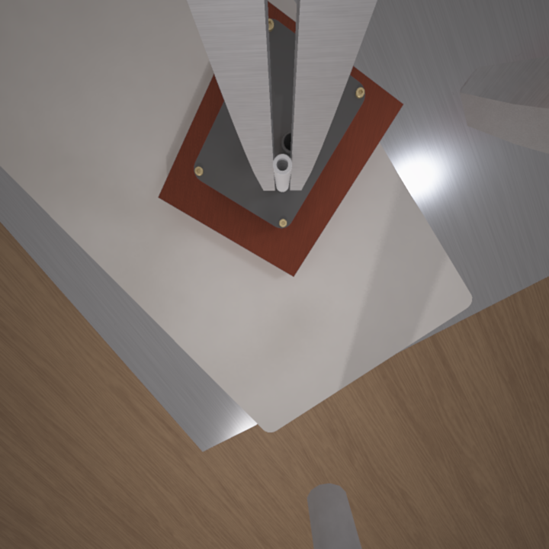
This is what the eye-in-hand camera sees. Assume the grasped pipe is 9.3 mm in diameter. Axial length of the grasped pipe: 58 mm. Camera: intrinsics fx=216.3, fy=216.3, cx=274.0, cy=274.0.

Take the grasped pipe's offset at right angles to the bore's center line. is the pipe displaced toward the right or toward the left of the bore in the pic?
toward the left
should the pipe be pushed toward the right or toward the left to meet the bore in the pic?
toward the right
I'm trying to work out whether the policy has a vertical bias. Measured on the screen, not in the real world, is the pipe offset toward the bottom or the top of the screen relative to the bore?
Bottom
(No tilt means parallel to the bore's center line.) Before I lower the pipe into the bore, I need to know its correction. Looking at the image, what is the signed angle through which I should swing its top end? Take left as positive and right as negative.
-2.6°
